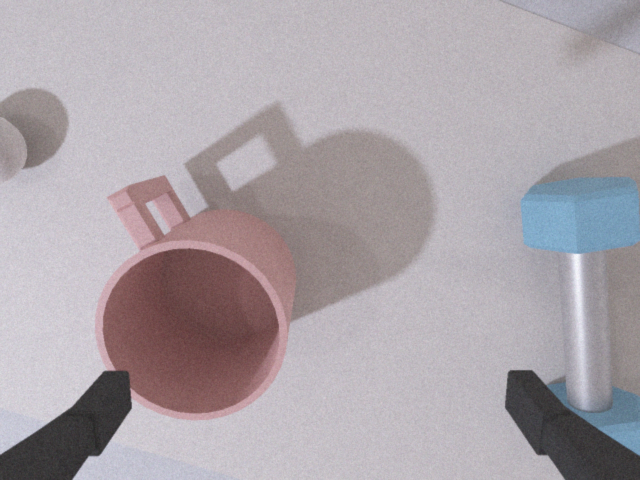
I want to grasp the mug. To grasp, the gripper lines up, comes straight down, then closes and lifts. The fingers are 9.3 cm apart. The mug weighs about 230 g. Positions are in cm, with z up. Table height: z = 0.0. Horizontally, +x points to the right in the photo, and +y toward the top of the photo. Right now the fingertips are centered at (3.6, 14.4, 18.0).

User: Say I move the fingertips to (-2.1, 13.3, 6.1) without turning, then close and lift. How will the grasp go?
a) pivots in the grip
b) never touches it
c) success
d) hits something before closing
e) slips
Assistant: c

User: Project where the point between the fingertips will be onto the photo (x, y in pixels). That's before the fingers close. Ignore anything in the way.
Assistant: (201, 284)
